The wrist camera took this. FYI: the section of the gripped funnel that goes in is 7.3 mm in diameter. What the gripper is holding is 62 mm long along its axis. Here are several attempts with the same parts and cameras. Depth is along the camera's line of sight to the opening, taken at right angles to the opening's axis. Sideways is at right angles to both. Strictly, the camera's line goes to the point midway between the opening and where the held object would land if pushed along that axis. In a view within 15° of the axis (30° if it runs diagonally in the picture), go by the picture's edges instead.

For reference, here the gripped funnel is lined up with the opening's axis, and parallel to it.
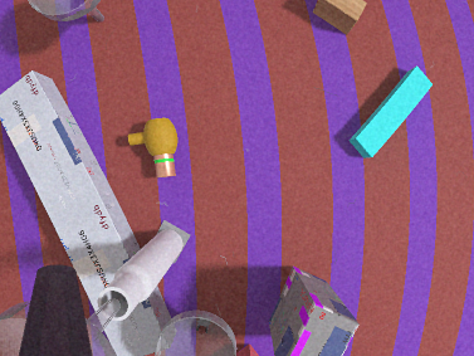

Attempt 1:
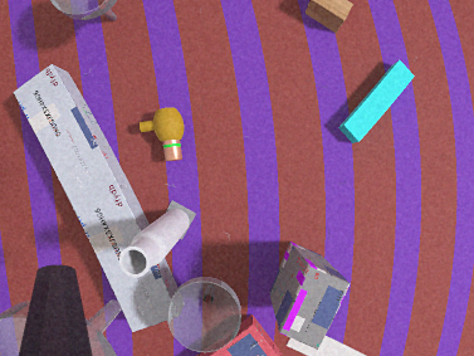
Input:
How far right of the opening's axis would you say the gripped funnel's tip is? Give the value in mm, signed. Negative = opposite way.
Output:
1.3

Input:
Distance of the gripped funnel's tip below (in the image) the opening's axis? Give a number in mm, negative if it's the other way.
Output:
10.3

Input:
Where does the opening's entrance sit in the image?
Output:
x=134, y=262

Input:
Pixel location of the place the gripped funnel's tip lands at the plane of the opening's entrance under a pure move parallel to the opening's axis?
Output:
x=135, y=283

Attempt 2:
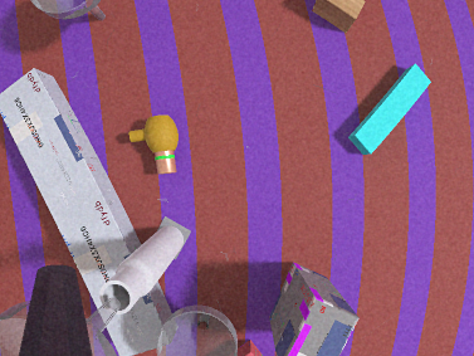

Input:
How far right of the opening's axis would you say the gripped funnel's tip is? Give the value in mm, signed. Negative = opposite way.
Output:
0.0

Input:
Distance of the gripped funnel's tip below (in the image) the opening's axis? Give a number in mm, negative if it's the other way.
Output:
1.8

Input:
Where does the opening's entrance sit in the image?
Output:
x=116, y=297

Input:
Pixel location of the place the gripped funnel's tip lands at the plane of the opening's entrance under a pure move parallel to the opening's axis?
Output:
x=116, y=301

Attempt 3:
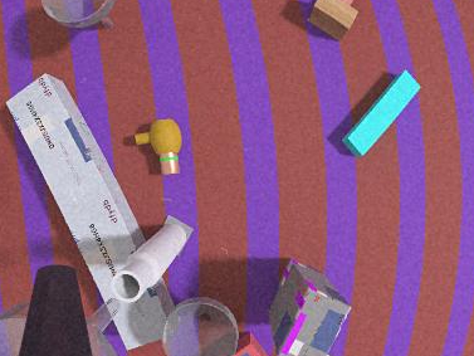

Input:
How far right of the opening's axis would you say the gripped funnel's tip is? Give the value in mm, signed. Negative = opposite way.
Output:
0.4

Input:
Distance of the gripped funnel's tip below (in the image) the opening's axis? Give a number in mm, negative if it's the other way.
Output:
1.6

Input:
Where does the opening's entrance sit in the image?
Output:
x=126, y=286

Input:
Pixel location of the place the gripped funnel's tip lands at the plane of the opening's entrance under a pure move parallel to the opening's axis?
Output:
x=127, y=290
